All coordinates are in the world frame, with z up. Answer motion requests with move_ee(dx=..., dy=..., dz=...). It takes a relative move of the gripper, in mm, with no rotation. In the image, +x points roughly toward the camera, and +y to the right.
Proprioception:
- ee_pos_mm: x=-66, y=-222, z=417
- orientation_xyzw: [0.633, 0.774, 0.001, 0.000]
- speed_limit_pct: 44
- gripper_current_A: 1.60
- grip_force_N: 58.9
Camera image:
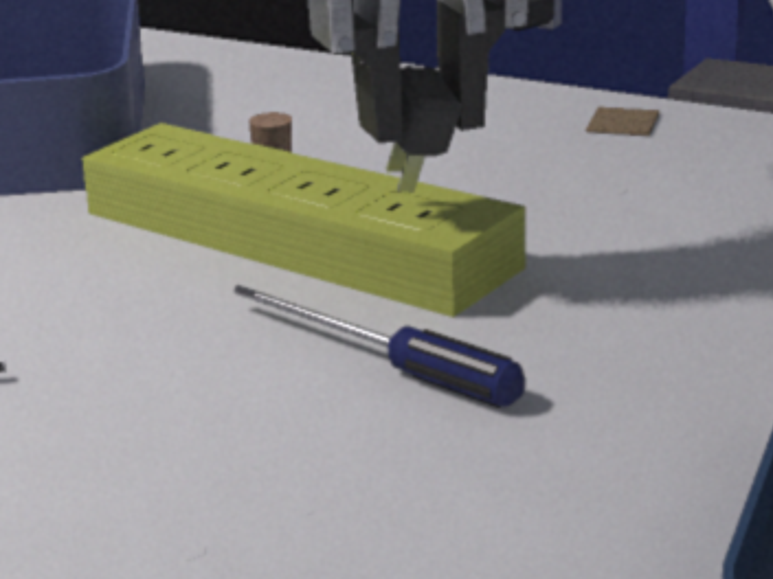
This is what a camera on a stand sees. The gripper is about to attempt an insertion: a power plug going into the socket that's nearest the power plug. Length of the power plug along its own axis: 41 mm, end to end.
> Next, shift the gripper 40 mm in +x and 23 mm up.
move_ee(dx=40, dy=0, dz=23)
